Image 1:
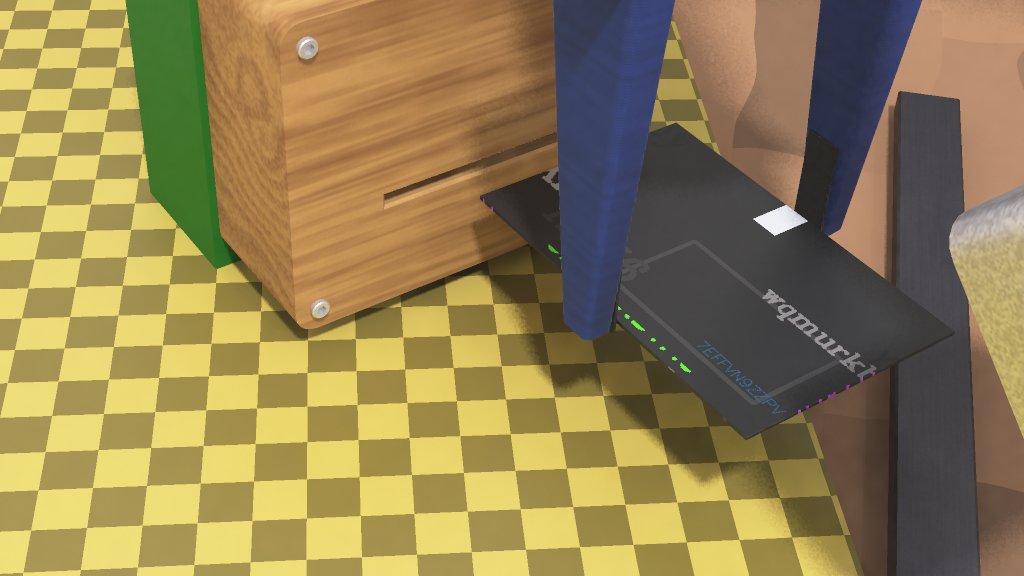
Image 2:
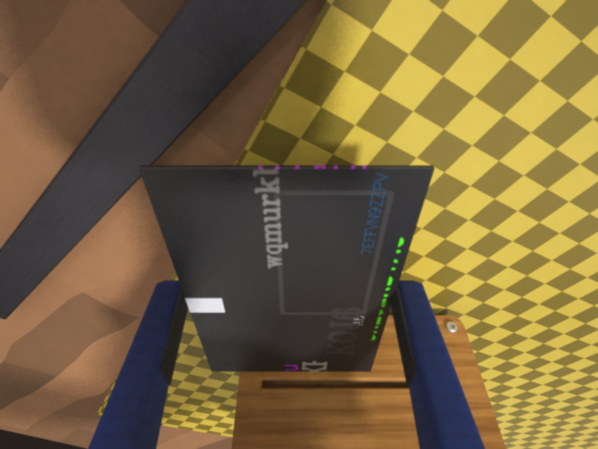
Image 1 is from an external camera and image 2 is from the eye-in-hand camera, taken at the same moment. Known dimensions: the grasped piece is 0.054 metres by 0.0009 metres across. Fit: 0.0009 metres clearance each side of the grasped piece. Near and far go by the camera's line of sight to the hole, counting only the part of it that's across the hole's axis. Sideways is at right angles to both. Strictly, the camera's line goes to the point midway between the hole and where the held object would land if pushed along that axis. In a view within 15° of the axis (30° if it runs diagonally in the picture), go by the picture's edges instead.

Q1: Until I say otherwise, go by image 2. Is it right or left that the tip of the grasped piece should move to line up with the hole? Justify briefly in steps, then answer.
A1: Tip at (291, 370), hole at (340, 383)
Gap along the axis ≈ 7.9 mm
Pushed straight in, it lands at (291, 380)
Its miss has a component of 49.4 px left
Scale that way ≈ 2.84 px/mm
Offset = 49.4 / 2.84 = 17.4 mm
Answer: right
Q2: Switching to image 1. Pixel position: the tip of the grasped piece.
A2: (580, 159)
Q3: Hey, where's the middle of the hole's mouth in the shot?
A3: (495, 161)
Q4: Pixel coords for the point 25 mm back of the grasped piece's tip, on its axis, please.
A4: (651, 217)
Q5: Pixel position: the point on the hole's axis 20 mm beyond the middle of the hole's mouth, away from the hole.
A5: (549, 207)
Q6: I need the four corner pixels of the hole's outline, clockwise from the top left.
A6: (386, 195), (598, 119), (597, 129), (386, 206)
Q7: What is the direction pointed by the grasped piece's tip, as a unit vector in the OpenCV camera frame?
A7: [-0.57, -0.54, 0.62]
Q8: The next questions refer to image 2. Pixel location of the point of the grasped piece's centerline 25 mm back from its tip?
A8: (290, 333)
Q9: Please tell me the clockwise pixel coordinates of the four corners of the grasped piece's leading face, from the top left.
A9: (215, 369), (366, 369), (366, 371), (215, 371)
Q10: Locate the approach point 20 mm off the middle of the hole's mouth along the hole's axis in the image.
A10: (345, 357)
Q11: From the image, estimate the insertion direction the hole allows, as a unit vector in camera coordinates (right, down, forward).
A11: [0.00, 0.71, 0.71]
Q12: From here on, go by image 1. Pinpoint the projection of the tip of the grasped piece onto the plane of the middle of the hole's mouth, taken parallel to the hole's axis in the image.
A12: (559, 141)
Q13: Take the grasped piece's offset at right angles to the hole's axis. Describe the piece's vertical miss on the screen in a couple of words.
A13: Too far up
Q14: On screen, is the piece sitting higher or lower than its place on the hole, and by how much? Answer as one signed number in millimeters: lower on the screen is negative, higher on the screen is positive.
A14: +12.4 mm
